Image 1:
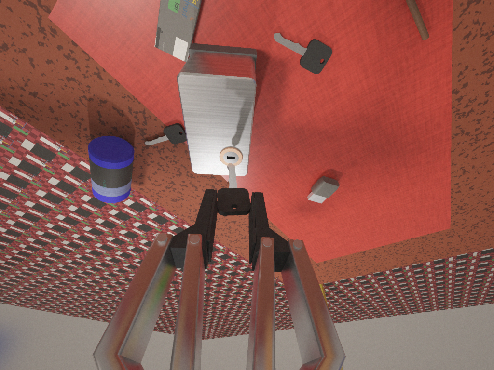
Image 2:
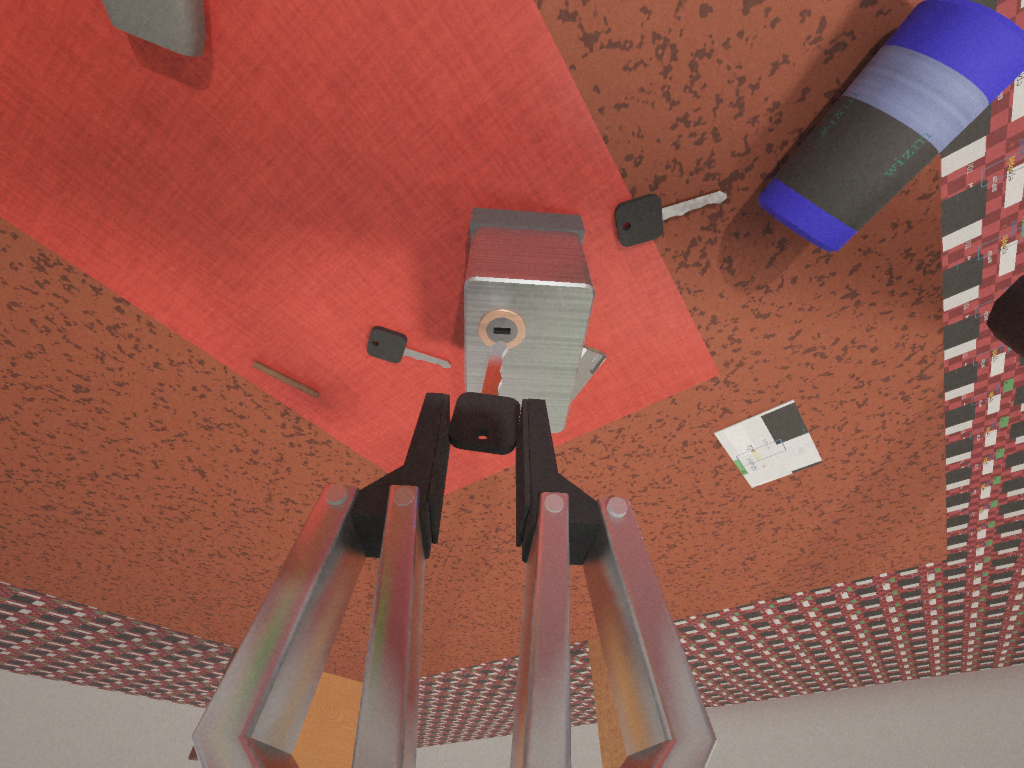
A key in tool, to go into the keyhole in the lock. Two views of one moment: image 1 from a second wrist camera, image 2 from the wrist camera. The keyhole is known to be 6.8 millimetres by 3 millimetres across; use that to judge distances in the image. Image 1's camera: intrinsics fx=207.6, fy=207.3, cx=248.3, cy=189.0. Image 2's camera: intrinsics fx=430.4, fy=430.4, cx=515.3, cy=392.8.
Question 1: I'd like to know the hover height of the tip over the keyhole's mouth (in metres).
0.0085 m
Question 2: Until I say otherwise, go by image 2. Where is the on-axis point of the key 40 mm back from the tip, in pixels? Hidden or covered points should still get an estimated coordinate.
(485, 424)
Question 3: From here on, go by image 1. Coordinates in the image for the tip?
(230, 164)
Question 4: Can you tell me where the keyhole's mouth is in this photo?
(231, 157)
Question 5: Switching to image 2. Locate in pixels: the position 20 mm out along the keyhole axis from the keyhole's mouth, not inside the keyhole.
(501, 363)
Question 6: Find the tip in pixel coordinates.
(501, 343)
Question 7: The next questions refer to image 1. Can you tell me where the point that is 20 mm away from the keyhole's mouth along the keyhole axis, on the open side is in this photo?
(229, 174)
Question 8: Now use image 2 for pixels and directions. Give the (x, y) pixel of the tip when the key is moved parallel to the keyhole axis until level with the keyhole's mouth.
(501, 330)
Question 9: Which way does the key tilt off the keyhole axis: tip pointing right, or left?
Right
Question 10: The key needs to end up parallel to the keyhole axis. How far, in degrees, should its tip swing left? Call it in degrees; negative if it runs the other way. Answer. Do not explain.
6
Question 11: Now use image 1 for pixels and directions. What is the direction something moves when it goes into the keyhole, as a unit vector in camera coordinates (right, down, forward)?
[0.00, -0.73, 0.69]
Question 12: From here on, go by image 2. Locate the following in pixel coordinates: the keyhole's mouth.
(501, 330)
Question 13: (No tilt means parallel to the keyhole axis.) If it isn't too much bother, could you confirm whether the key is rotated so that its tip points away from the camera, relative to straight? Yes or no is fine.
No
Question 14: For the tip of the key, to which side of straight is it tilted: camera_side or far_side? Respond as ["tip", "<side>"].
["tip", "camera_side"]
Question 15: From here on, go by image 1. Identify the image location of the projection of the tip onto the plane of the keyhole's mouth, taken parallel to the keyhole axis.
(231, 157)
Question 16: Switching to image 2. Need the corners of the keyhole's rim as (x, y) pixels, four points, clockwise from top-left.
(493, 327), (510, 328), (510, 334), (493, 333)
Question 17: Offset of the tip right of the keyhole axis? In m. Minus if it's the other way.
0.0000
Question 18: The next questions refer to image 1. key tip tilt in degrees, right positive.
-6
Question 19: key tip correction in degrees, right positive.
6
